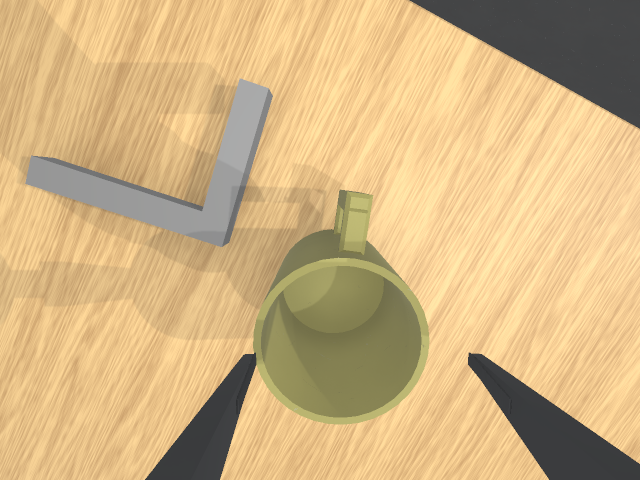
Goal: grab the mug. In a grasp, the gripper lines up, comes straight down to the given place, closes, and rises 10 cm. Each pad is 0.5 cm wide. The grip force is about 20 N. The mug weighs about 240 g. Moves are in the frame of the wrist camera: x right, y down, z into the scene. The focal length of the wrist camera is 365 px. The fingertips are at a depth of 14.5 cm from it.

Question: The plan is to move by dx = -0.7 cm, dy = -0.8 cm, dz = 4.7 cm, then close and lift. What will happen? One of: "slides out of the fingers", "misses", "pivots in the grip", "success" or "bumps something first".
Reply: success
